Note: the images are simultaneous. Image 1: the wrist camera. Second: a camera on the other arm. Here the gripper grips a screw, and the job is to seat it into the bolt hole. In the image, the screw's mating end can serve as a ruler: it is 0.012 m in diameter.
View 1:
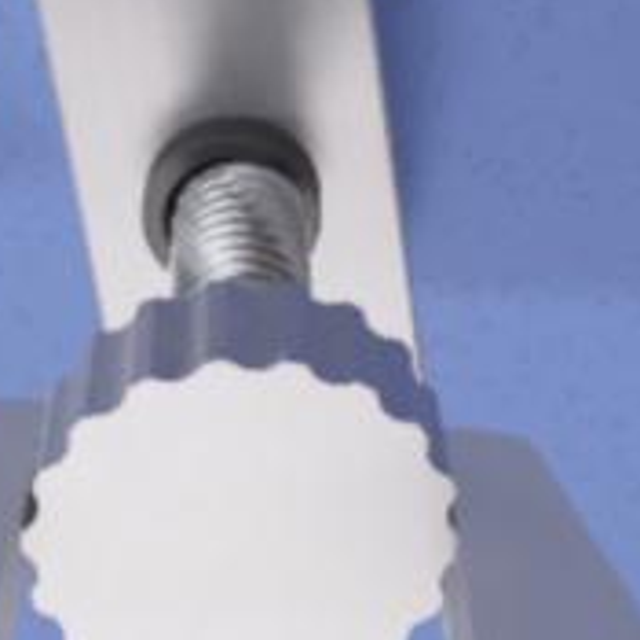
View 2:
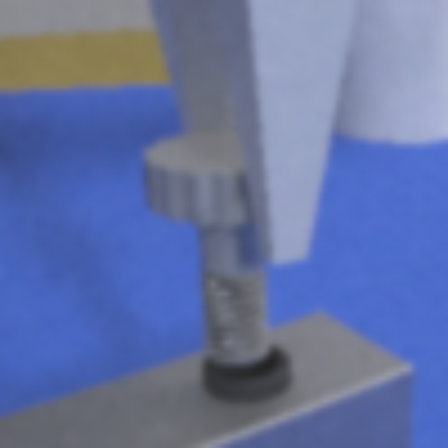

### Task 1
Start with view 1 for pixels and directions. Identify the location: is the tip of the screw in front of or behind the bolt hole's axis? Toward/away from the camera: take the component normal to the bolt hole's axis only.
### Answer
in front

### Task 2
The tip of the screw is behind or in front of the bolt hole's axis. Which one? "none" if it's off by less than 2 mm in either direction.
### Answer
none

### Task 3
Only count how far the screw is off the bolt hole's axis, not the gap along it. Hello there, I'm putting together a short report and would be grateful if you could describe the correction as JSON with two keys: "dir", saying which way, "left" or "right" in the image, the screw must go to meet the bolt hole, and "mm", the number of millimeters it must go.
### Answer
{"dir": "left", "mm": 0.8}

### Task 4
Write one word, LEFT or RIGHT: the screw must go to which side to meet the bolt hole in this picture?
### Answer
LEFT

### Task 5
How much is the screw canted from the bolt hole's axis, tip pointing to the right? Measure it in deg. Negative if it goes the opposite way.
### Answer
-2.1

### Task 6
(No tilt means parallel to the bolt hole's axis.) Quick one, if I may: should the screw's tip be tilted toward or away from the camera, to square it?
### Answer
Away

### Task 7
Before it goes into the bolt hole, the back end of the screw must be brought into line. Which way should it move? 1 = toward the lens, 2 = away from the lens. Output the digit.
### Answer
1
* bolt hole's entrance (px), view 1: (231, 220)
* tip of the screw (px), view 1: (240, 219)
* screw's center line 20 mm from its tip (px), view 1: (241, 370)
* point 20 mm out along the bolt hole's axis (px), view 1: (222, 361)
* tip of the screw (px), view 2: (236, 349)
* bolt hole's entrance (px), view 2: (246, 361)
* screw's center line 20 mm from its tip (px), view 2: (231, 246)
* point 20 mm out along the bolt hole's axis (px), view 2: (240, 260)
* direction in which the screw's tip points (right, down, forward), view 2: [0.04, 0.94, 0.33]
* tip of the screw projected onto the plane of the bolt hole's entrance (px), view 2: (236, 361)
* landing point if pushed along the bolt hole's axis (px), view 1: (240, 204)

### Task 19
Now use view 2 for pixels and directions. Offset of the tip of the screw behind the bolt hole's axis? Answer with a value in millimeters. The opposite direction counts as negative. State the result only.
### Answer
0.2
